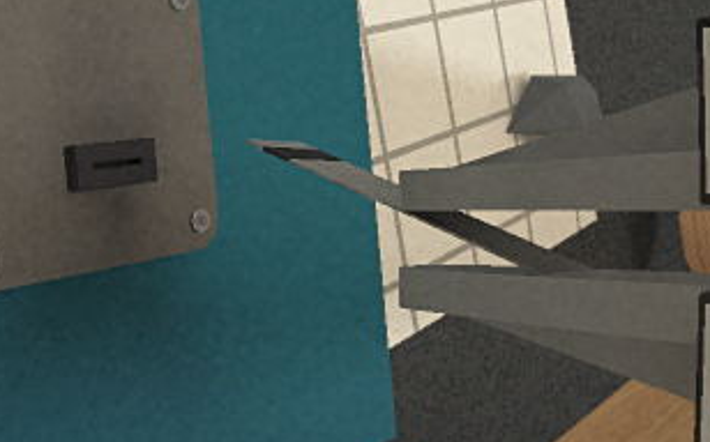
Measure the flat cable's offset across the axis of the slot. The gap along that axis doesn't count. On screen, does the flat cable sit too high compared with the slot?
Yes
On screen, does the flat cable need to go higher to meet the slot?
No
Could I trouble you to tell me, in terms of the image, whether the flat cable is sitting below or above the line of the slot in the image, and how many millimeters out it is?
Above, 1.3 mm
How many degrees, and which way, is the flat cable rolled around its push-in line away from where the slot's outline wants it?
6° clockwise.
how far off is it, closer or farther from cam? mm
closer, 1.4 mm
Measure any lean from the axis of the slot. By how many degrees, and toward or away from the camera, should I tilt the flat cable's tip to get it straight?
8 degrees, toward the camera.
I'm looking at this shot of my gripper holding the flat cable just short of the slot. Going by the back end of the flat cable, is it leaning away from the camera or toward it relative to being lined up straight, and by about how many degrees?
Toward the camera, 8°
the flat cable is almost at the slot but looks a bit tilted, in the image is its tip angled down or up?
its tip is angled up.
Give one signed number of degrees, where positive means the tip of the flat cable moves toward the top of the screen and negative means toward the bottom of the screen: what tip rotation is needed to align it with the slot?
-18
